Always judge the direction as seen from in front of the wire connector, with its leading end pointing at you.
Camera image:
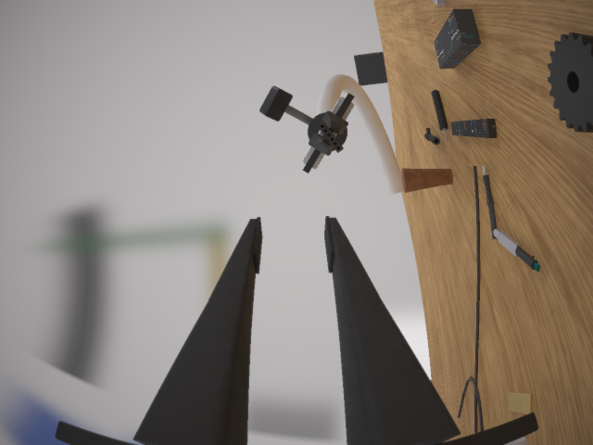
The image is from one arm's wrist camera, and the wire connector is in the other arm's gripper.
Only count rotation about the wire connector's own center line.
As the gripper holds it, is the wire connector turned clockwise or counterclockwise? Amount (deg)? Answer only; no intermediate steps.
clockwise, 23 degrees
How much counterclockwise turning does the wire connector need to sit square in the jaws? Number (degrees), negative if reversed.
23
